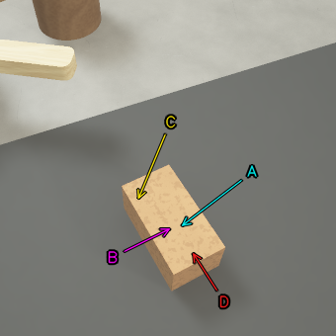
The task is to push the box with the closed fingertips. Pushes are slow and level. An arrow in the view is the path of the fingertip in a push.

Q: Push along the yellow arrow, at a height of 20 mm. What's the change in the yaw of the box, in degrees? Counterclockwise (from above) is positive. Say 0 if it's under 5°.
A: 20
